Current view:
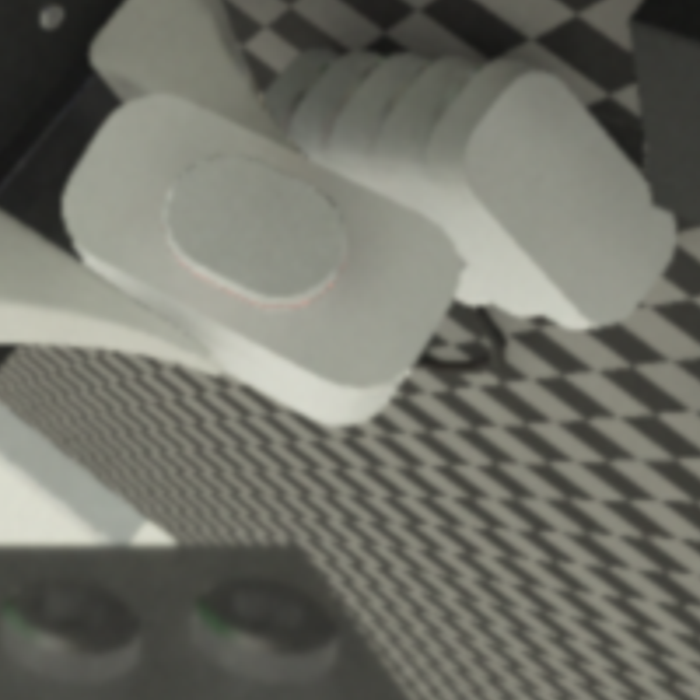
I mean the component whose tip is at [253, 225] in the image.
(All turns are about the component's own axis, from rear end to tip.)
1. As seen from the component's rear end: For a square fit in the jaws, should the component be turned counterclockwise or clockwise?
counterclockwise
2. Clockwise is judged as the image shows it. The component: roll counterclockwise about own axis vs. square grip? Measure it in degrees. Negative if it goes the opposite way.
8
